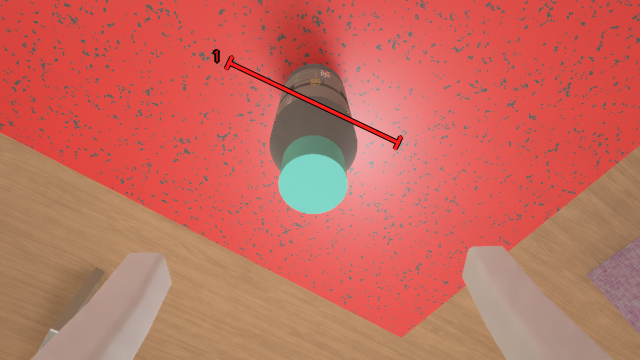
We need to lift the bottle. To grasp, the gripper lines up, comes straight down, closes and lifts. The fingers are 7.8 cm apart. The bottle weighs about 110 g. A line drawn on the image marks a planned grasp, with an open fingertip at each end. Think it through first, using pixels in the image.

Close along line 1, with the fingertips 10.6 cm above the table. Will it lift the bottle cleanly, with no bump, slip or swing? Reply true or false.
Open fingertips: (229, 62) and (398, 142)
Way in: clear.
Between the pads: nothing. They close 0.5 cm to the side of it.
Answer: false
